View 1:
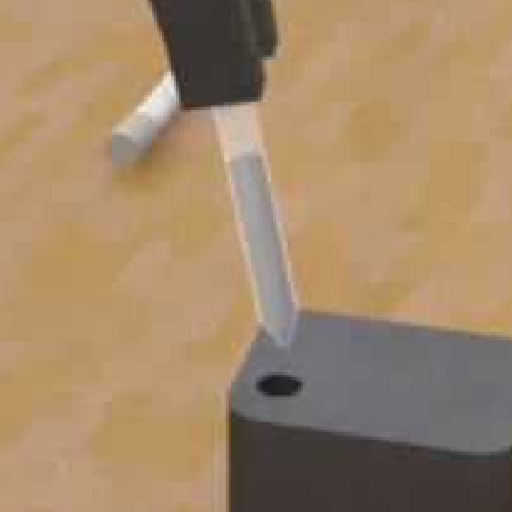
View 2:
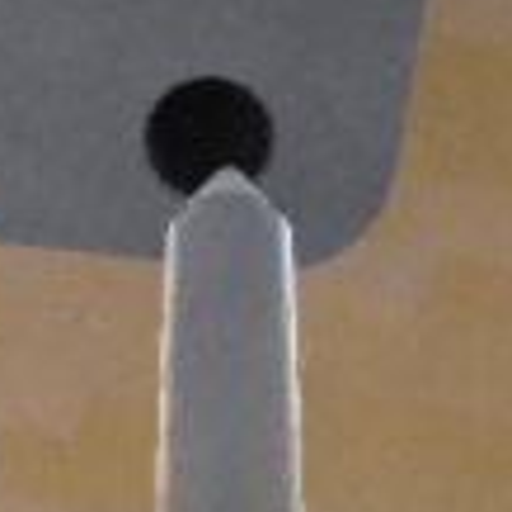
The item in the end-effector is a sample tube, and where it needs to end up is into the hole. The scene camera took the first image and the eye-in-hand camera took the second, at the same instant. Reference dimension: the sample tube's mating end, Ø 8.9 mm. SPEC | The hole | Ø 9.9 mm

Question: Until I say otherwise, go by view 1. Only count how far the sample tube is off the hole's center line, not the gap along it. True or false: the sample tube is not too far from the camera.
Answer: True

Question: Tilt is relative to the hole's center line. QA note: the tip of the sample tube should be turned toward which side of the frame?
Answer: Left

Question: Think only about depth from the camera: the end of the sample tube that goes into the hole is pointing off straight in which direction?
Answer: Toward the camera

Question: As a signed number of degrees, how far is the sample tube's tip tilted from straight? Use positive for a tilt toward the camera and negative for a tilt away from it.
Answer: +3°

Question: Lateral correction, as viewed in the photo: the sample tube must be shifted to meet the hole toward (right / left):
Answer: Left

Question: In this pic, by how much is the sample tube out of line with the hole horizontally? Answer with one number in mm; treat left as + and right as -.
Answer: -1.2 mm
